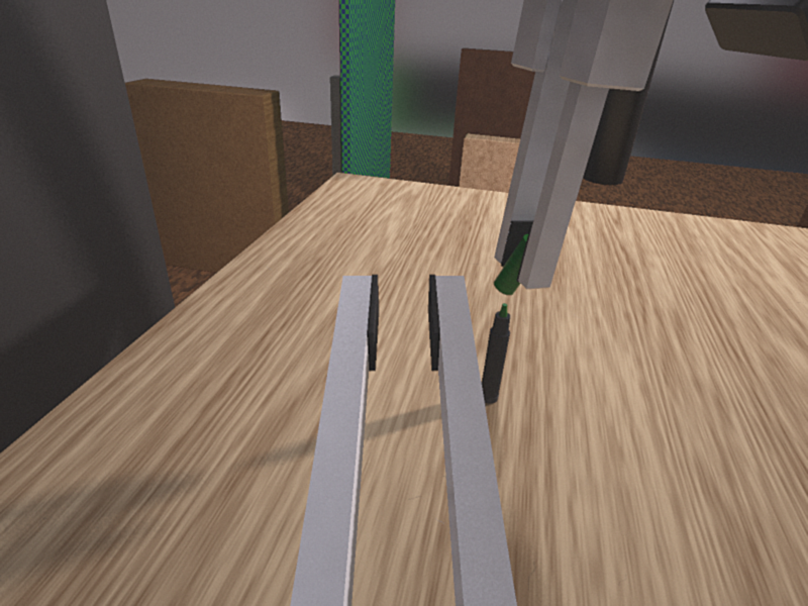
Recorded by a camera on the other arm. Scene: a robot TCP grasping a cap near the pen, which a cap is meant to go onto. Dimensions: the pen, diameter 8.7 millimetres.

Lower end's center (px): [503, 287]
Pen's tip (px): [504, 304]
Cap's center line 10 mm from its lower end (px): [513, 272]
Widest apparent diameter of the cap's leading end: 23 px
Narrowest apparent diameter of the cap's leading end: 11 px
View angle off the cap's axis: 60°
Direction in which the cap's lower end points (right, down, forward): [-0.38, 0.70, 0.60]
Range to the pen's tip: 26.0 cm
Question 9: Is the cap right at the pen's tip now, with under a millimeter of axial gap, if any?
No
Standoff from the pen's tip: 10.0 mm
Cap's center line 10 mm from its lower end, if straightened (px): [506, 269]
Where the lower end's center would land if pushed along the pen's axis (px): [500, 305]
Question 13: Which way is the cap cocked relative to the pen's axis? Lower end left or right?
Left
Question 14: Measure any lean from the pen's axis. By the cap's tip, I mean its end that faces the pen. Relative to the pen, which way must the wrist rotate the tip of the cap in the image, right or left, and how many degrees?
Right, 21 degrees
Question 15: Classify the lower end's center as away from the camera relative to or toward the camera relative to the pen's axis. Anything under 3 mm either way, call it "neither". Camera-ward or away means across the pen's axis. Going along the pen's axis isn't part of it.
neither
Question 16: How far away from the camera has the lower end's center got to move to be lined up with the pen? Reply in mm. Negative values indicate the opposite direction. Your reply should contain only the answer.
1.3
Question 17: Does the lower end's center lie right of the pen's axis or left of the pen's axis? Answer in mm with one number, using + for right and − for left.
-2.1
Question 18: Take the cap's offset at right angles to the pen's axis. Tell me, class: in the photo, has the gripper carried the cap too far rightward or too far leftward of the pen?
It has carried it too far leftward.
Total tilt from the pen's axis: 22°
